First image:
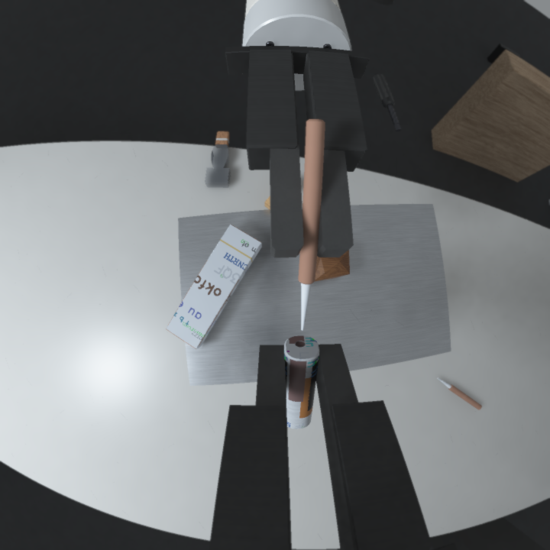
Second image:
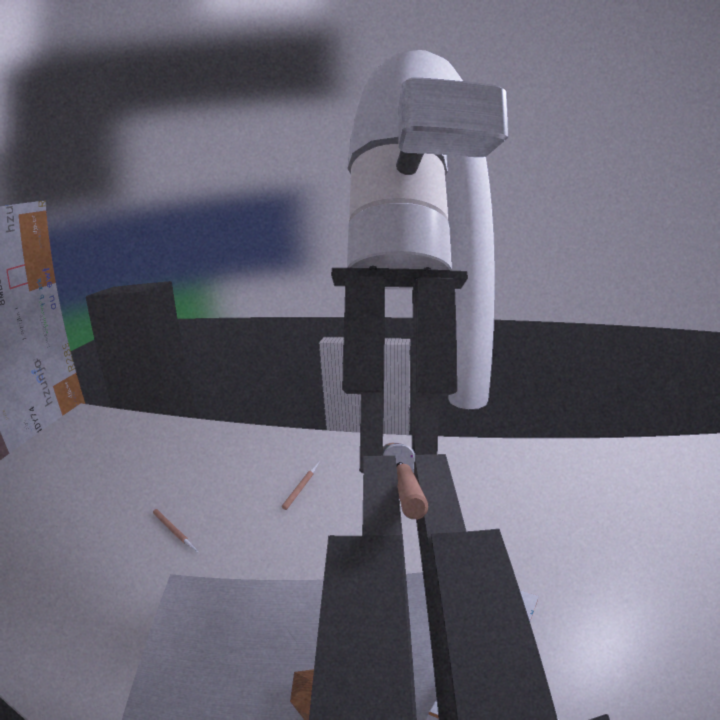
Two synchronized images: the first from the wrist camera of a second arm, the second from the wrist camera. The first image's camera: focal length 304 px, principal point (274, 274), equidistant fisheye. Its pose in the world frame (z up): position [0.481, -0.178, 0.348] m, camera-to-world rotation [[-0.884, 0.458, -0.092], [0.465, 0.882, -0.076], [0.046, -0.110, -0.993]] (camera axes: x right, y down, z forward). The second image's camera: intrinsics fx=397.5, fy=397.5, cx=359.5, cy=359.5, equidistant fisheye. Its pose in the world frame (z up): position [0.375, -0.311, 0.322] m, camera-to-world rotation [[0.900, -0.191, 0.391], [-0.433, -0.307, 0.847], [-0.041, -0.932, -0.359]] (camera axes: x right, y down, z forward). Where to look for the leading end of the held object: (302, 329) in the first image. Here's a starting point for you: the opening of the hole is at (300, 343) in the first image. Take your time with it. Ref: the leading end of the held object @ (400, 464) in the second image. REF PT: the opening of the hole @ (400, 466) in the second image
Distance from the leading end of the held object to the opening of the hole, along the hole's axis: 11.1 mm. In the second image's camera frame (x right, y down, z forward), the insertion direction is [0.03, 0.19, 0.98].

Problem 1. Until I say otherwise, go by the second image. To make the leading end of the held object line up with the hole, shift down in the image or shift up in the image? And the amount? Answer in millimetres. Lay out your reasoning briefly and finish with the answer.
Tip at (400, 464), hole at (400, 466)
Gap along the axis ≈ 11.1 mm
Pushed straight in, it lands at (399, 463)
Its miss has a component of 3.9 px up in the image
Scale that way ≈ 1.71 px/mm
Offset = 3.9 / 1.71 = 2.3 mm
So: 2.3 mm down
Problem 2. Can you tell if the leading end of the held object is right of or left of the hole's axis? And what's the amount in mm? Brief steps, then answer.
Tip at (400, 464), hole at (400, 466)
Gap along the axis ≈ 11.1 mm
Pushed straight in, it lands at (399, 463)
Its miss has a component of 0.9 px left
Scale that way ≈ 1.73 px/mm
Offset = 0.9 / 1.73 = 0.5 mm
So: 0.5 mm left
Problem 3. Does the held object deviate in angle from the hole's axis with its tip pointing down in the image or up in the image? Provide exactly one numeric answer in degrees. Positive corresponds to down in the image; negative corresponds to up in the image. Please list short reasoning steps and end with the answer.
Tip at (400, 464)
50 mm back along its center line: (405, 479)
If it were straight, that would be at (409, 472)
The difference has a component of 6.6 px down in the image
At about 2.32 px/mm, that's 6.6 / 2.32 = 2.8 mm
Its tail end leans asin(2.8 / 50) = 3° that way, so its tip points up in the image
So: -3
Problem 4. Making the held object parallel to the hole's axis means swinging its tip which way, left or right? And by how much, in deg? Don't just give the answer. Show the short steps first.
Tip at (400, 464)
50 mm back along its center line: (405, 479)
If it were straight, that would be at (409, 472)
The difference has a component of 3.7 px left
At about 2.35 px/mm, that's 3.7 / 2.35 = 1.6 mm
Its tail end leans asin(1.6 / 50) = 2° that way, so its tip points right
So: 2 degrees left
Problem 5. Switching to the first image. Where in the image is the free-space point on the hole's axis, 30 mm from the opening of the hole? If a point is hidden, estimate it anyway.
(302, 296)
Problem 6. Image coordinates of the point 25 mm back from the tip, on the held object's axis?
(306, 285)
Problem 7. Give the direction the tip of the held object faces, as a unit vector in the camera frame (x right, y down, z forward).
[-0.03, 0.92, 0.38]
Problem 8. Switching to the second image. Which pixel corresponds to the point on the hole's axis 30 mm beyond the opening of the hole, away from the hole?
(404, 471)
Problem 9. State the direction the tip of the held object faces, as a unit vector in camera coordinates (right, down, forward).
[0.06, 0.13, 0.99]
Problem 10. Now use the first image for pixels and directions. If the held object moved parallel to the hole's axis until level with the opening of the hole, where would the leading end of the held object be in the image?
(301, 346)
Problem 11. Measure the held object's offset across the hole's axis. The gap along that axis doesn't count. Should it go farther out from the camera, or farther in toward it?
Farther out from the camera, 2.2 mm.
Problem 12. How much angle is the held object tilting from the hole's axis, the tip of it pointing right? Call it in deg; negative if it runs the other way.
-1
